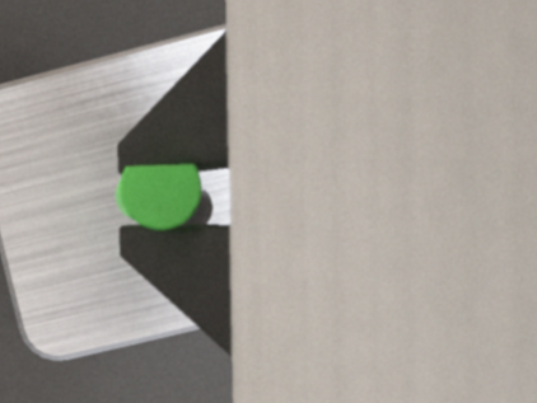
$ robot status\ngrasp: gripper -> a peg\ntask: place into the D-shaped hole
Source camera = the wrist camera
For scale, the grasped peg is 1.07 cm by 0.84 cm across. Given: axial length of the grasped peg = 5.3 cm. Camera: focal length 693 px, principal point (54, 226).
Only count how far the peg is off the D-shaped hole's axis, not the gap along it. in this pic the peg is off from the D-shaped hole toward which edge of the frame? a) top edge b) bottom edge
a
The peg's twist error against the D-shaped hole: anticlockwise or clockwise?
The twist error is clockwise.
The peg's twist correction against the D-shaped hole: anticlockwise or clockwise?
The twist correction is anticlockwise.
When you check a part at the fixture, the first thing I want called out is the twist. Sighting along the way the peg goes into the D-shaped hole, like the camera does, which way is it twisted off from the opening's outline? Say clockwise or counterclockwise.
clockwise
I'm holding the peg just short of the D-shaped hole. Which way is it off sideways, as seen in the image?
Left.
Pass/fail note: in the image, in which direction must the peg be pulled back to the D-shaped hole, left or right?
Right
